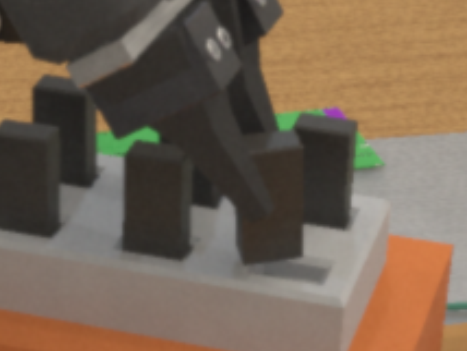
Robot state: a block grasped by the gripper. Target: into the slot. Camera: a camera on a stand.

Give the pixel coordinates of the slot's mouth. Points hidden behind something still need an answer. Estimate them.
(291, 266)

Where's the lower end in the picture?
(269, 253)

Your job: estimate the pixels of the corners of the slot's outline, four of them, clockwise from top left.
(265, 251), (327, 262), (318, 281), (254, 270)

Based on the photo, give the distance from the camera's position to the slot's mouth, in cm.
45.4 cm

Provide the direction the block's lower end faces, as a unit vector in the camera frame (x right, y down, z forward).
[0.05, 0.81, 0.59]

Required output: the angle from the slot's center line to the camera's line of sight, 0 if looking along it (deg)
60.1°

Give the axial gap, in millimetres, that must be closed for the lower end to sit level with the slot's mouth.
2.4 mm

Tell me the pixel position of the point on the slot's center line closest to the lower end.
(291, 257)

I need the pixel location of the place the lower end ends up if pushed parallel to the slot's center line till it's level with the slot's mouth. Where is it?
(269, 262)

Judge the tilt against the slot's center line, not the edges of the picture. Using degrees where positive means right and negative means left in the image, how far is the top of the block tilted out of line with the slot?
-3.6°

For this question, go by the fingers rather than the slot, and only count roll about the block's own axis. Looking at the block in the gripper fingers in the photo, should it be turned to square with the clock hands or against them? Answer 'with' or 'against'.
with

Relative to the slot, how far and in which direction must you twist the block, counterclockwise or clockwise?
Twist it 26.7° clockwise.

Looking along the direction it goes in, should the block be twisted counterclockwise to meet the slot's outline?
No.

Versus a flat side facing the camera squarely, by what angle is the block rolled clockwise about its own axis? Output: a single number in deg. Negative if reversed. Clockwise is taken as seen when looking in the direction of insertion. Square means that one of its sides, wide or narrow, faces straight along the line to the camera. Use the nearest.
-11.5

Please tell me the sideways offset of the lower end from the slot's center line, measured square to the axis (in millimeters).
5.7 mm
